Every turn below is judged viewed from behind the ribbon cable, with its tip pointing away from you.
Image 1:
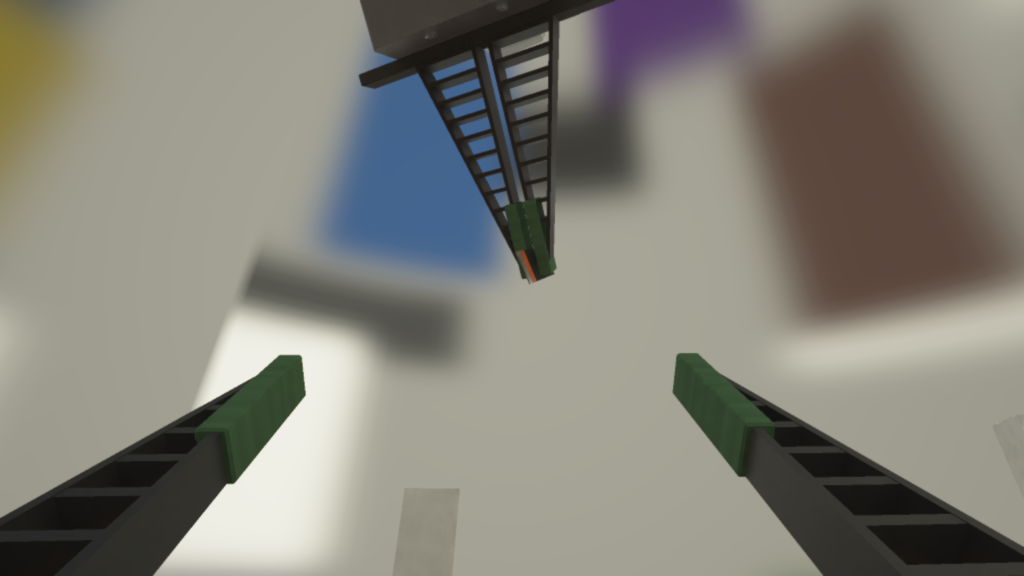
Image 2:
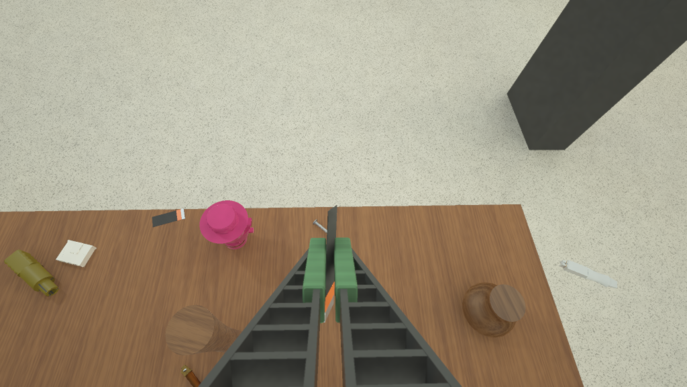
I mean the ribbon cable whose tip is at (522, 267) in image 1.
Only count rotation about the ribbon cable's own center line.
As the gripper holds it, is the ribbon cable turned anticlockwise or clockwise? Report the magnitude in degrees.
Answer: Clockwise, 12 deg
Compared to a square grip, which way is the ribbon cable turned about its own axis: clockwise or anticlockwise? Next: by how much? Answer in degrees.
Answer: Clockwise, 12 deg
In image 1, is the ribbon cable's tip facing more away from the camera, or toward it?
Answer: Toward
